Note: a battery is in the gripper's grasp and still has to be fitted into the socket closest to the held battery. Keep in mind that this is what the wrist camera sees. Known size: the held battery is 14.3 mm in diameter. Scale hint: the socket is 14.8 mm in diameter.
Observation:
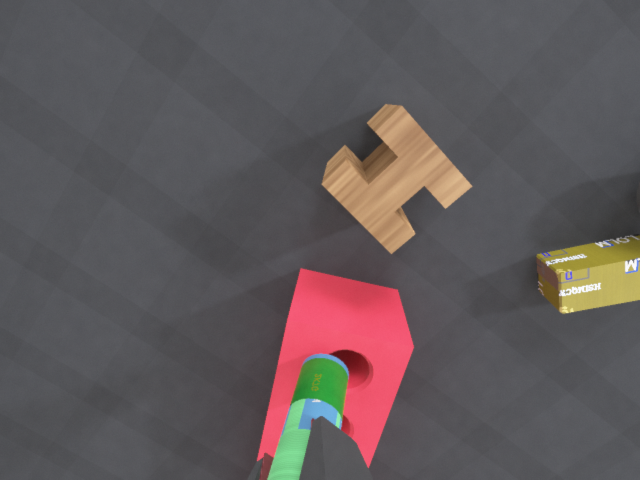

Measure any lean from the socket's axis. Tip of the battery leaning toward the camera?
Yes

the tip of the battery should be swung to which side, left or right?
left

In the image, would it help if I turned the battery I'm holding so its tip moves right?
No

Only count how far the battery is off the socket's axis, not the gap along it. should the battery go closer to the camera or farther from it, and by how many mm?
farther from the camera, 1 mm

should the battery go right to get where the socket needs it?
yes

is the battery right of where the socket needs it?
no

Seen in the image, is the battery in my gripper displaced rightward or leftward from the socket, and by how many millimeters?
Leftward, 6 mm
